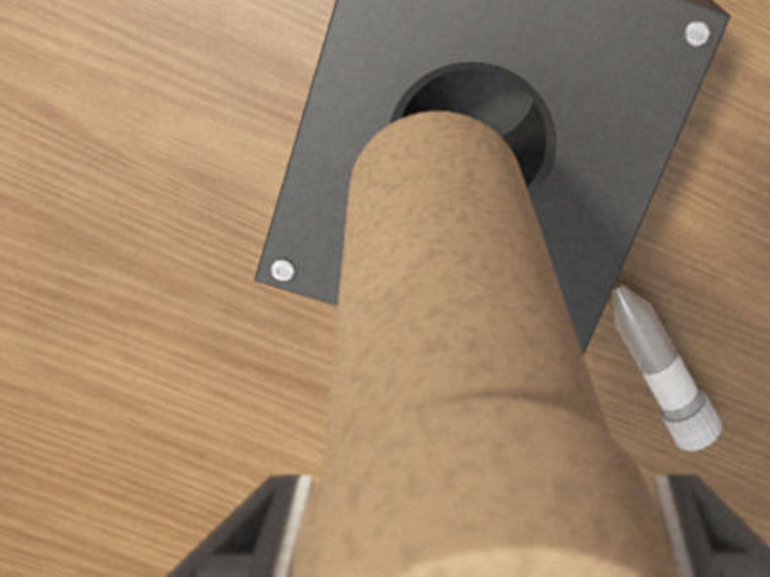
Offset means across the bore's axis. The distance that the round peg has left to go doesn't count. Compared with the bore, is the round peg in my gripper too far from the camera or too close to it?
It's too close to the camera.

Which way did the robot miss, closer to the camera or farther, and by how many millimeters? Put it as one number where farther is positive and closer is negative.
-2.9 mm

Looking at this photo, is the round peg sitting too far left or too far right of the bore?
It's sitting too far left.

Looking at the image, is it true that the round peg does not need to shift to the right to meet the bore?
No

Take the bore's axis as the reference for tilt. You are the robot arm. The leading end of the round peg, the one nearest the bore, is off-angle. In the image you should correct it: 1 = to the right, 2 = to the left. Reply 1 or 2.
1

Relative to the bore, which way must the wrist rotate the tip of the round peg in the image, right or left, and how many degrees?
Right, 6 degrees
